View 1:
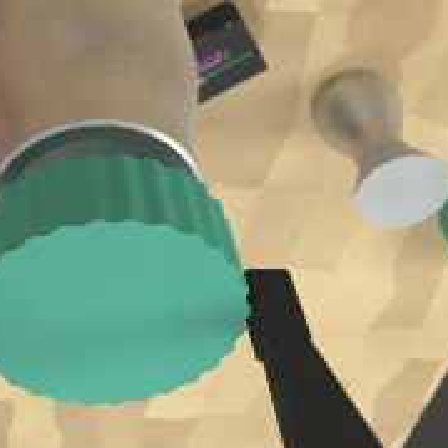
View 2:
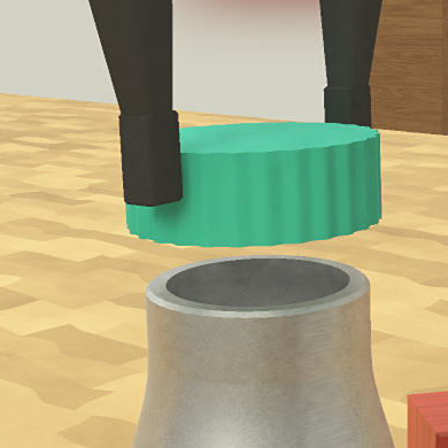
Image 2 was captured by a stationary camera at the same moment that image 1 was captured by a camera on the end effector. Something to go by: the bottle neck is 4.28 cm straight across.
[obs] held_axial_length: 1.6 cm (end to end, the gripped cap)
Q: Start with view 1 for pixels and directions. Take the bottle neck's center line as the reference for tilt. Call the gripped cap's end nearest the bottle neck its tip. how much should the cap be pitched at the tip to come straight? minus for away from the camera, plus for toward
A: -1.5°
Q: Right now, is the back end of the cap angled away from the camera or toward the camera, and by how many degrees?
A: Away from the camera, 1.5 degrees
